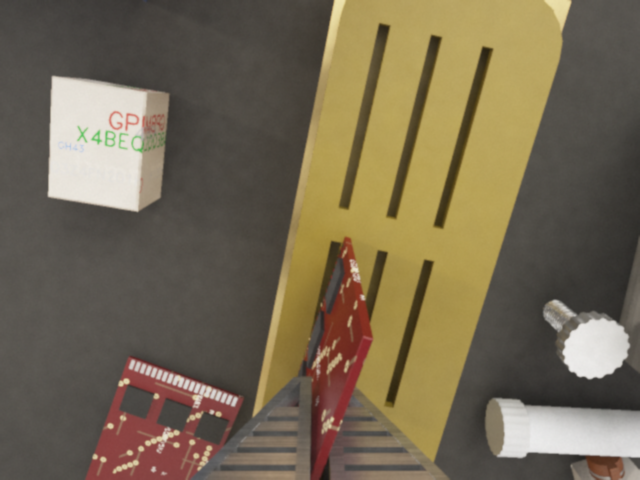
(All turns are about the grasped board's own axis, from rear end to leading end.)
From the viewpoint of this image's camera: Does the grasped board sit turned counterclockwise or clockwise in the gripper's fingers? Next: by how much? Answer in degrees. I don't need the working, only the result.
clockwise, 18°
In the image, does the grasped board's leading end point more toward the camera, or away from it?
away
